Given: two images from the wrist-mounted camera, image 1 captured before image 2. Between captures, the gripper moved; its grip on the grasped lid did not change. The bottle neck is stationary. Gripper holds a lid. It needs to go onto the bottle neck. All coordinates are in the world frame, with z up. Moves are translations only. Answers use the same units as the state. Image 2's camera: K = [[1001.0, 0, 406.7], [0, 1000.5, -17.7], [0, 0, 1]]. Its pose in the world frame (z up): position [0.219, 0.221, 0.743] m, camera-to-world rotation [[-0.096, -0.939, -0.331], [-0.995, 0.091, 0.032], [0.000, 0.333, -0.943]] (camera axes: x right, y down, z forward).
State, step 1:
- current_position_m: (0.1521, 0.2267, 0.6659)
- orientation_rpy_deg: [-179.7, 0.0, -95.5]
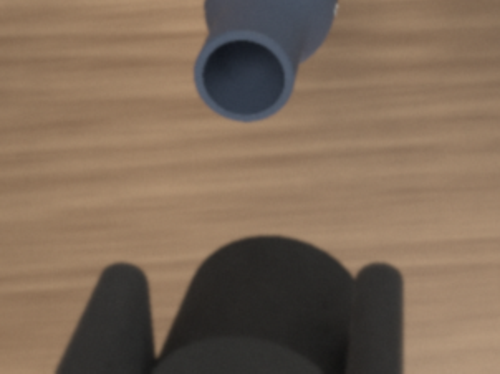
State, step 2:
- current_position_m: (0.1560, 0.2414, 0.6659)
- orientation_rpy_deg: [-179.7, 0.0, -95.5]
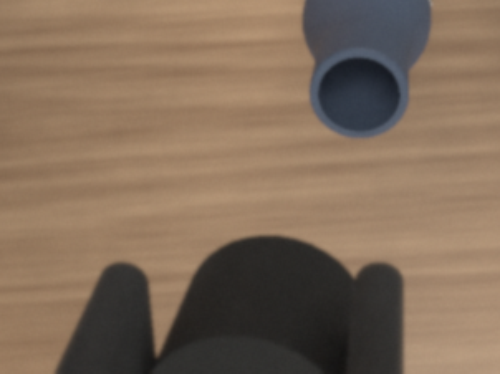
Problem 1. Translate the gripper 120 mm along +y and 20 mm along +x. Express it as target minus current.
(0.0200, 0.1200, 0.0000)
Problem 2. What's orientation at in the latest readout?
[-179.7, 0.0, -95.5]
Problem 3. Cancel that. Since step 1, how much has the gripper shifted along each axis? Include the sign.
(0.0039, 0.0147, 0.0000)
